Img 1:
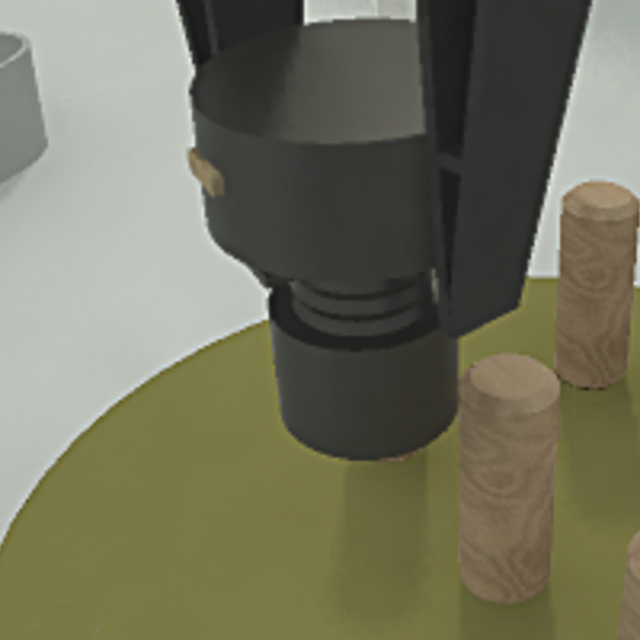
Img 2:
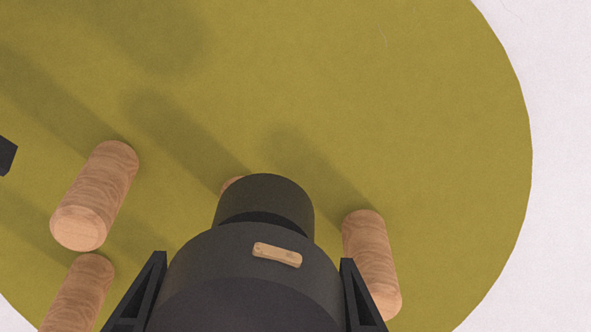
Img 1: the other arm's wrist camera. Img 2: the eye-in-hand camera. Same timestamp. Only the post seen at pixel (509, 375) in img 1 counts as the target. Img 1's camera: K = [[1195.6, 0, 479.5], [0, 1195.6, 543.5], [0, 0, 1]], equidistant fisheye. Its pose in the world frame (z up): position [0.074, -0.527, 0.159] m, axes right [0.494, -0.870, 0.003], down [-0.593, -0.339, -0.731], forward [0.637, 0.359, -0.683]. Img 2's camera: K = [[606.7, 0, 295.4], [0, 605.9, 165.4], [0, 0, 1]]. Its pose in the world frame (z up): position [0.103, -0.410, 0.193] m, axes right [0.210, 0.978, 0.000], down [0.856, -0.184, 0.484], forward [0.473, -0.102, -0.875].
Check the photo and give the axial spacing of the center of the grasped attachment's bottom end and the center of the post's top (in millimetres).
1
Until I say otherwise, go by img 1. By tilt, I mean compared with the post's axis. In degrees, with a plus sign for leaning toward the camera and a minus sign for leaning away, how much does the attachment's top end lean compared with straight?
+2°
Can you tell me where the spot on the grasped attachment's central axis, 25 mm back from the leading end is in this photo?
(361, 266)
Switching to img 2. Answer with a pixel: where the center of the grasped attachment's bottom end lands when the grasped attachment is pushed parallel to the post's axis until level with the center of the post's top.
(265, 214)
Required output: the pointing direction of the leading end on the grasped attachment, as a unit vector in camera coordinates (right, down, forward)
[0.03, -0.46, 0.89]
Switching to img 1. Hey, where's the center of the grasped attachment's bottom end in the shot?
(369, 402)
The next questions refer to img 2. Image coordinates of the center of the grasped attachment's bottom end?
(265, 215)
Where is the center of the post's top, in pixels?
(231, 271)
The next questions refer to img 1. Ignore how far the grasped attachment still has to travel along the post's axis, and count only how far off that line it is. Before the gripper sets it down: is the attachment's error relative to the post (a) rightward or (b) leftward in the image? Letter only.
b
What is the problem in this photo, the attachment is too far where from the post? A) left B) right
A
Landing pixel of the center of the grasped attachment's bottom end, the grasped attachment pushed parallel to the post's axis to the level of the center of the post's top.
(369, 406)
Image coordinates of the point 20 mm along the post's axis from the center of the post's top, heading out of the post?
(511, 267)
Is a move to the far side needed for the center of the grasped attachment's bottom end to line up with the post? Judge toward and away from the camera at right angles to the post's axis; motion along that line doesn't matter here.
yes
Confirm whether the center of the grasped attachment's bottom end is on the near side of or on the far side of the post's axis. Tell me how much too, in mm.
8 mm to the near side
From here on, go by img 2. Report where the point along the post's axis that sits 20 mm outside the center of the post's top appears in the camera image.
(225, 318)
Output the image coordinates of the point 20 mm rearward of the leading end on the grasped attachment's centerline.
(259, 257)
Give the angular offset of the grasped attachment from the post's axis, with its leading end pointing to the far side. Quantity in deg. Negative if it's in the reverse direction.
+1
